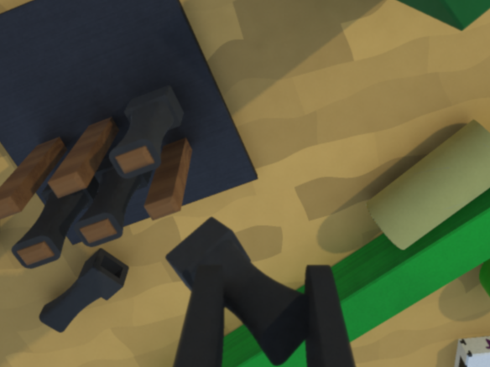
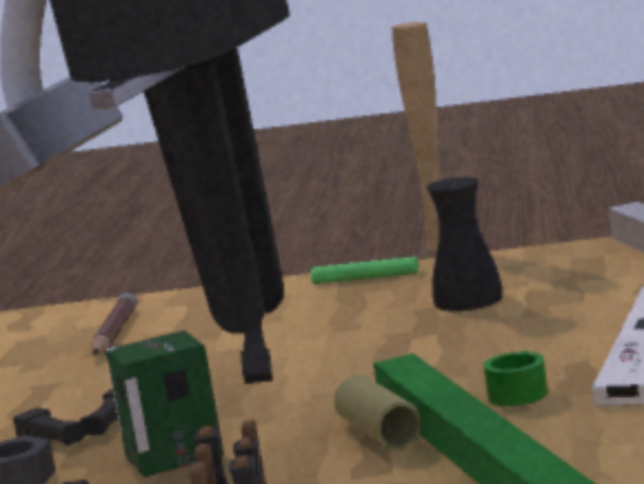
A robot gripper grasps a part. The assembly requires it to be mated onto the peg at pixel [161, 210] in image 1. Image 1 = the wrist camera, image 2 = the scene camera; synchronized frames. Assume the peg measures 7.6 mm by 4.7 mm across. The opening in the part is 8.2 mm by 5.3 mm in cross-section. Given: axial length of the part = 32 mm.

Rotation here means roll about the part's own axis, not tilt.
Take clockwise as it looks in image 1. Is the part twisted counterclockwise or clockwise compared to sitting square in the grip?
Counterclockwise
